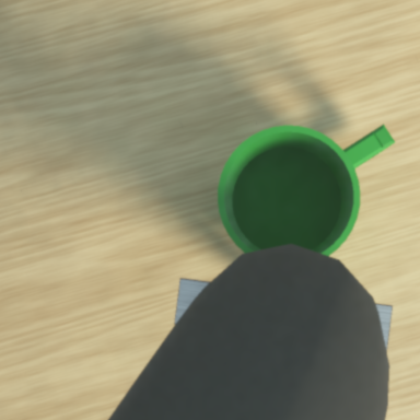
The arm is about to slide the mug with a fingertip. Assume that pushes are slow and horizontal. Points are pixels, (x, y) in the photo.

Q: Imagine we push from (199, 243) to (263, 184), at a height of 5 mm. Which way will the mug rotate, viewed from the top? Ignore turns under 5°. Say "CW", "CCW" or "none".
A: CW
